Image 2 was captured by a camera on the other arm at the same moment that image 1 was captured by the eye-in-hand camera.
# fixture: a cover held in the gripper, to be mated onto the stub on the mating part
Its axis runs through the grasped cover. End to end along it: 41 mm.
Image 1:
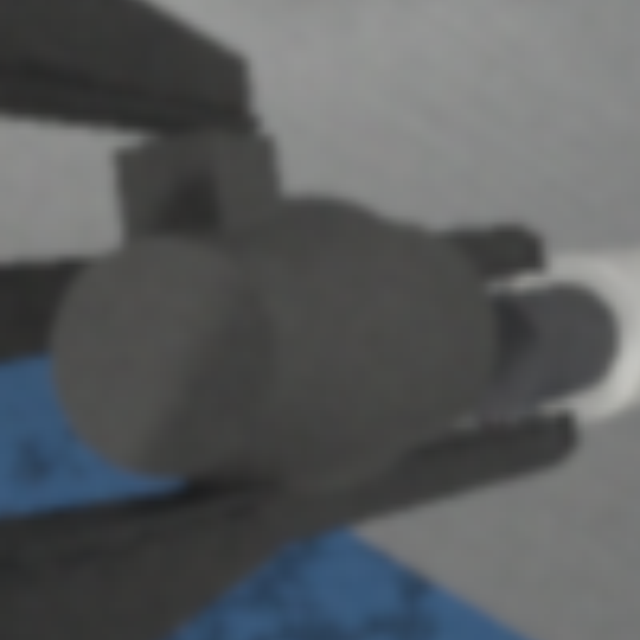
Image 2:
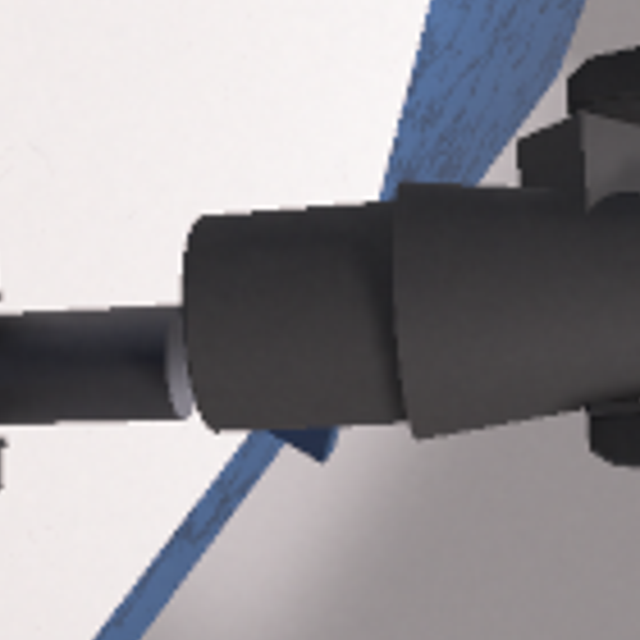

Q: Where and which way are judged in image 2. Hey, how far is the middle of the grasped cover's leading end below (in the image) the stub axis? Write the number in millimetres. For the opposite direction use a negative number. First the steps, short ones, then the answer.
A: Leading end at x=207, y=324, stub at x=183, y=361
Gap along the axis ≈ 4.1 mm
Pushed straight on, it lands at x=161, y=326
Its miss has a component of 35.7 px up in the image
Scale that way ≈ 11.48 px/mm
Offset = 35.7 / 11.48 = 3.1 mm
=> -3.1
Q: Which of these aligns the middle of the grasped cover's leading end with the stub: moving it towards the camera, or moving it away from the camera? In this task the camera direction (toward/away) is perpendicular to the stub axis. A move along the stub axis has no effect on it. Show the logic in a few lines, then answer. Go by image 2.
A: Image 2: leading end at x=207, y=324, stub at x=183, y=361
Image 1: leading end at x=385, y=335, stub at x=481, y=357
Let g be the gap along the axis, d the offset away from image 2's camera, and s the offset downward in image 2
s ≈ -3.1 mm
In image 2 it looks 2.2 mm out along the axis: 0.96 g + 0.28 d = 2.2
In image 1 it looks 7.0 mm out along the axis: 0.33 g - 0.94 d + 0.02 s = 7.0
Solving: g = 4.1 mm, d = -6.1 mm
=> Away
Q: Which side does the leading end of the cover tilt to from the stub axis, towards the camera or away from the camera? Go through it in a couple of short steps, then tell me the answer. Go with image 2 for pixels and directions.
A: If it were straight, the cover would be seen about 75° from end-on
It's seen about 77° from end-on
Its tail end leans 77 - 75 = 2° away from the camera, so its leading end points towards the camera
=> Towards
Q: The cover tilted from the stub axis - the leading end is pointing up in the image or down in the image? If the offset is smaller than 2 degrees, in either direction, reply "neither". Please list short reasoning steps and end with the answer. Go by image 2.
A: Leading end at x=207, y=324
30 mm back along its center line: x=568, y=300
If it were straight, that would be at x=568, y=307
The difference has a component of 7.0 px up in the image
At about 12.45 px/mm, that's 7.0 / 12.45 = 0.6 mm
Its tail end leans asin(0.6 / 30) = 1° that way, so its leading end points down in the image
=> neither
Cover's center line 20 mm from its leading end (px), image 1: x=292, y=345
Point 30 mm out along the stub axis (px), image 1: x=336, y=387
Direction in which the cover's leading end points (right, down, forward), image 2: [-0.98, 0.06, 0.21]
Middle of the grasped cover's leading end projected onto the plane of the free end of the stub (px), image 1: x=404, y=332
